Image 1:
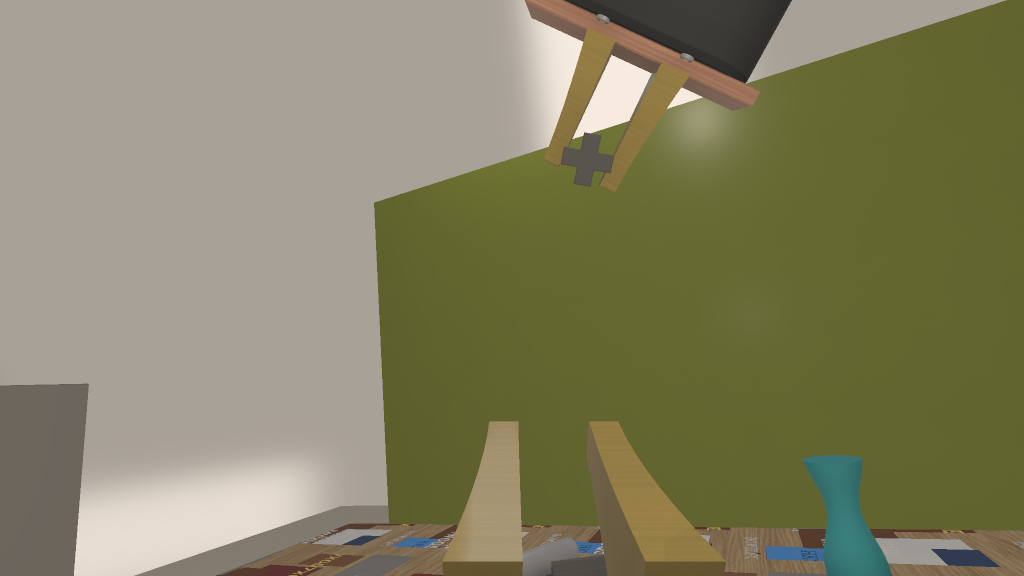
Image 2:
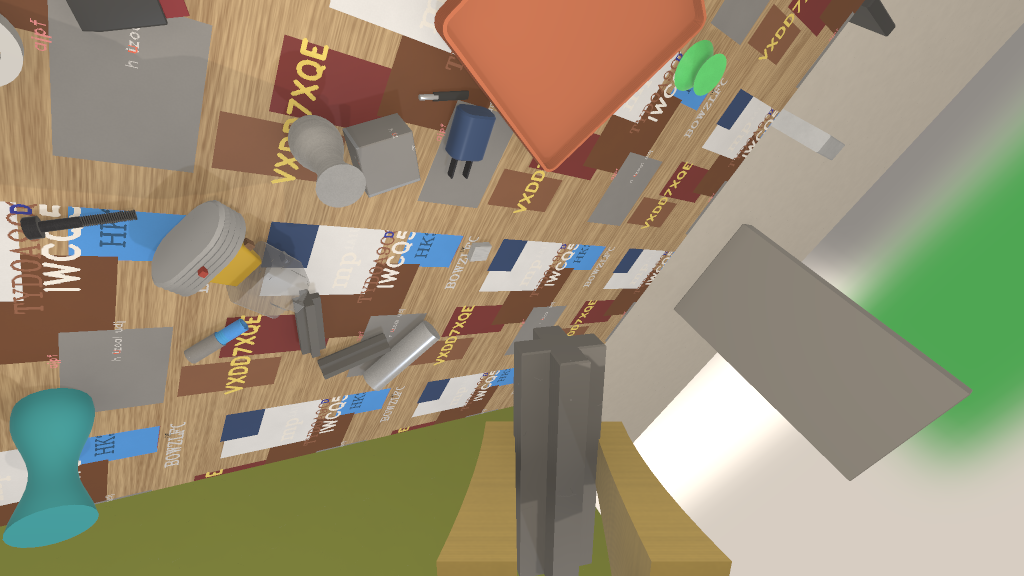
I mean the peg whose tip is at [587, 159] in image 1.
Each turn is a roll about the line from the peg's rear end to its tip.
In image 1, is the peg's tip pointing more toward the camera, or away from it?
Toward
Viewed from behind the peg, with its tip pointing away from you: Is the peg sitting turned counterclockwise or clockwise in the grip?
Clockwise
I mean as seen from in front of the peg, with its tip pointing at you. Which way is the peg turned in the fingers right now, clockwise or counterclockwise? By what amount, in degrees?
Counterclockwise, 14°
